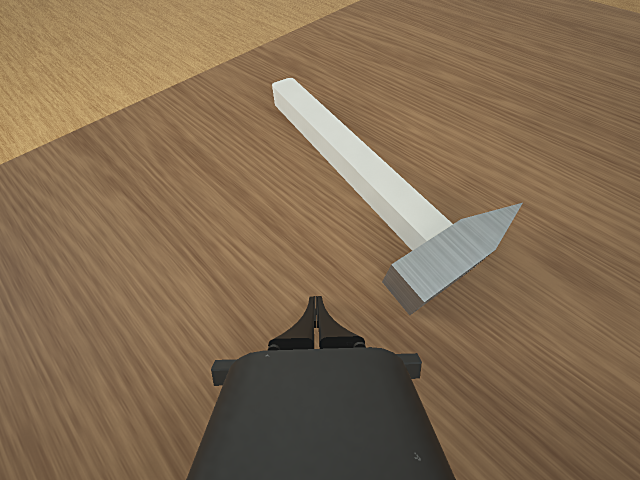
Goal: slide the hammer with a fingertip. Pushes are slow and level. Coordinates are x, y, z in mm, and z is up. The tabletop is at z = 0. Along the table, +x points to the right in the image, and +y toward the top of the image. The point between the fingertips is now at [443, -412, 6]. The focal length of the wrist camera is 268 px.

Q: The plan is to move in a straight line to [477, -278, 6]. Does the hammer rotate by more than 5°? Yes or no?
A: Yes
